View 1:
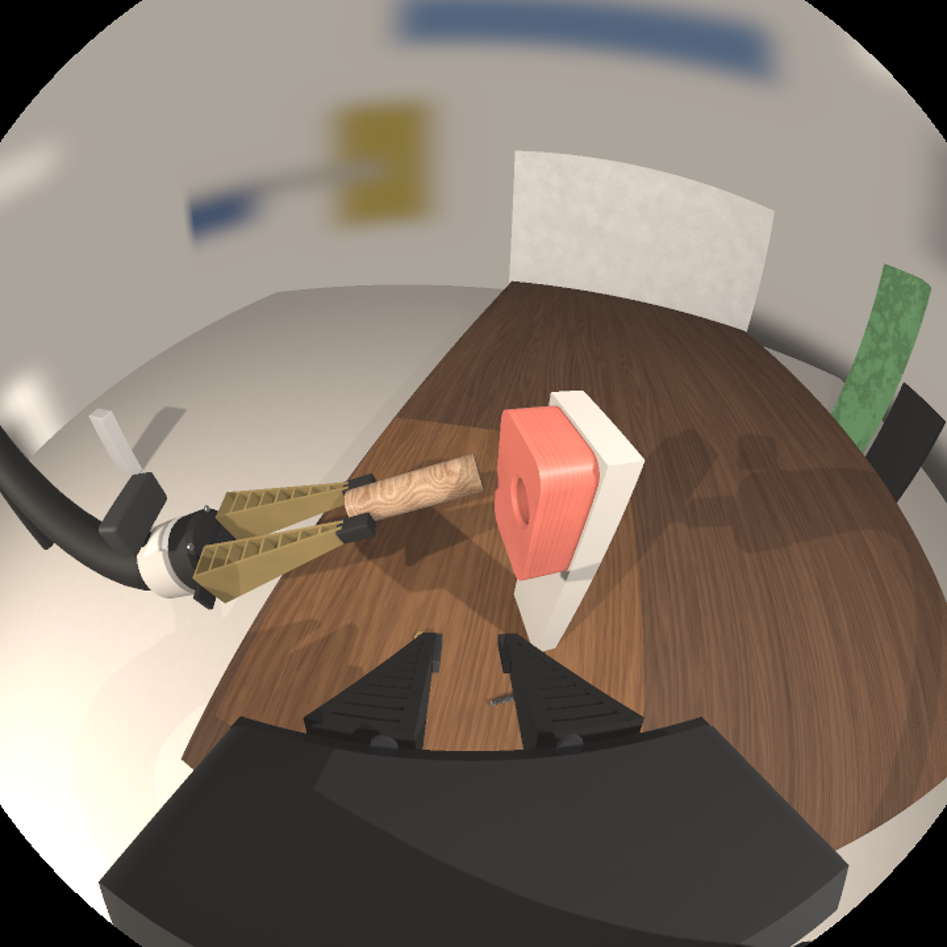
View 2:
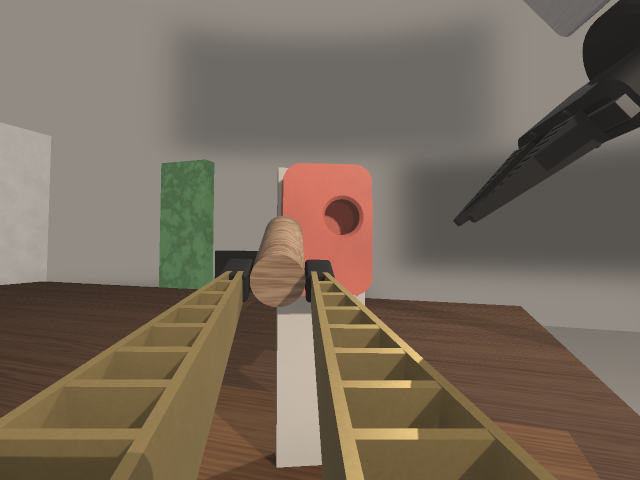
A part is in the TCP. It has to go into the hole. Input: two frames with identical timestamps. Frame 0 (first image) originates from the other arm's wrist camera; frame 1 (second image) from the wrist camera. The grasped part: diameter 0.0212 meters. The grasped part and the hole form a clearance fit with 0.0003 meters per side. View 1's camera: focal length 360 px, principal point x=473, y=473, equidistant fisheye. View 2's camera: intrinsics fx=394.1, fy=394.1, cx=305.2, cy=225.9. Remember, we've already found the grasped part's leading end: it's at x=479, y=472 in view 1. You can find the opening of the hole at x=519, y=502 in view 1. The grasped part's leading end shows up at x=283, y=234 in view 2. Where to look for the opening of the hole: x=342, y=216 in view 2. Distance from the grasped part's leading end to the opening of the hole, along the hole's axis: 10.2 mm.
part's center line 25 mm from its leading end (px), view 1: x=434, y=484
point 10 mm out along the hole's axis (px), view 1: x=498, y=505
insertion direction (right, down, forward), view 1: [0.98, -0.13, 0.18]
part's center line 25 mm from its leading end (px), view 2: x=282, y=245
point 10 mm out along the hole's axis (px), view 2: x=346, y=215
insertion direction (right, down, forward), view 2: [-0.11, 0.04, 0.99]
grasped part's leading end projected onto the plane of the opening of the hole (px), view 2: x=282, y=234
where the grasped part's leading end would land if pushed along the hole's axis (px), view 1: x=497, y=469
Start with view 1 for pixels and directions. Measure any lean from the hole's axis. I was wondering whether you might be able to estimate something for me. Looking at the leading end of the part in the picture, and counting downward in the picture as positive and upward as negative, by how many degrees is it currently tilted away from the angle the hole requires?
-8°
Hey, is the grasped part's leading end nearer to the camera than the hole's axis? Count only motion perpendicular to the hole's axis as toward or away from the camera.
no
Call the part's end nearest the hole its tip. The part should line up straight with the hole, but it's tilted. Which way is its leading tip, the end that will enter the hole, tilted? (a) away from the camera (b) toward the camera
b
